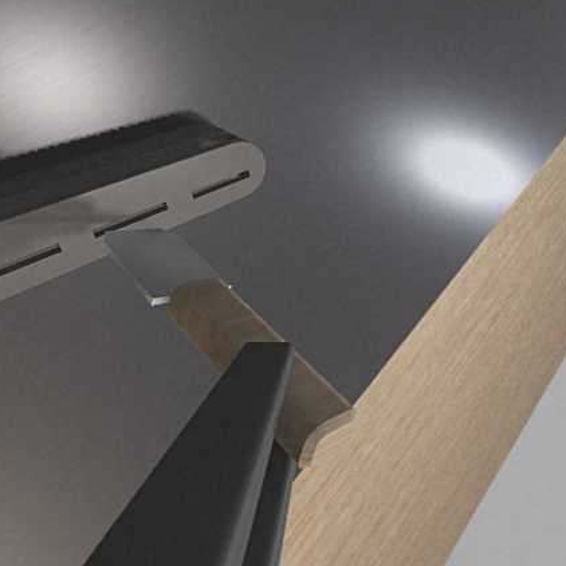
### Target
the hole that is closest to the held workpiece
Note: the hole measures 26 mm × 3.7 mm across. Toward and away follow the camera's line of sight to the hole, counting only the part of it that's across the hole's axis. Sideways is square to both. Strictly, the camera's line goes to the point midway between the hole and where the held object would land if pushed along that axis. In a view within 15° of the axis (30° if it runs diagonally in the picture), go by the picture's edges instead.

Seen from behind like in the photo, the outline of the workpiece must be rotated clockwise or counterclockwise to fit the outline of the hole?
counterclockwise

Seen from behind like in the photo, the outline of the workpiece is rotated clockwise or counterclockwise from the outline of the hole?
clockwise

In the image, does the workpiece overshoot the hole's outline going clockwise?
Yes.

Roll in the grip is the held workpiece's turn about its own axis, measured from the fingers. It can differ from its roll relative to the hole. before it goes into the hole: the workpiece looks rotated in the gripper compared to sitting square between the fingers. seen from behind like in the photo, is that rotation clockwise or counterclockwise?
clockwise

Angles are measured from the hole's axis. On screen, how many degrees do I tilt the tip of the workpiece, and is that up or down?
4.1°, down

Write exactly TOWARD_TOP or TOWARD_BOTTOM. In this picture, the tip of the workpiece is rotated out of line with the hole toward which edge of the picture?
TOWARD_TOP

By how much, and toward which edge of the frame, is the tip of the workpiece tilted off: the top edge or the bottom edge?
4.1° toward the top edge

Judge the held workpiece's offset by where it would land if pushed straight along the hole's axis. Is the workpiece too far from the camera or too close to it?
Too close to the camera, by 1 mm.

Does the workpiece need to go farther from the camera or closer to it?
Farther from the camera, by 1 mm.

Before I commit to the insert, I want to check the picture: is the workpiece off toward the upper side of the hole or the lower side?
It's off toward the lower side in the picture.

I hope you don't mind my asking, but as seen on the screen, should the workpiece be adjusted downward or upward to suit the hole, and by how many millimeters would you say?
Upward, 3 mm
